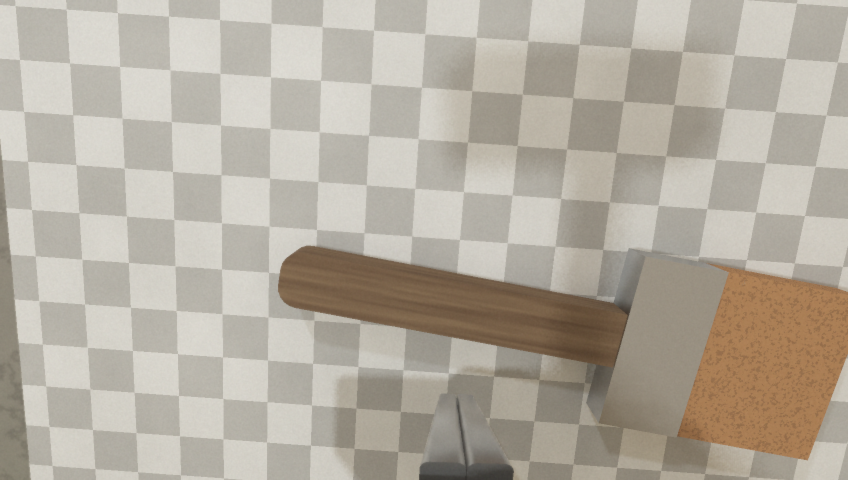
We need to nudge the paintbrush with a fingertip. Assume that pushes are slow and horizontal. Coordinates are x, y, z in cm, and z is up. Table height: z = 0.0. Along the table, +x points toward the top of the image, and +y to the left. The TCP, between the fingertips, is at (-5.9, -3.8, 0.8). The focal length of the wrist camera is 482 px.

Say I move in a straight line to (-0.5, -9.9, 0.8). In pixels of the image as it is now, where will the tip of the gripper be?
(654, 241)

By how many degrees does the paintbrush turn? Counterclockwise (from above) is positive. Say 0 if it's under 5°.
-37
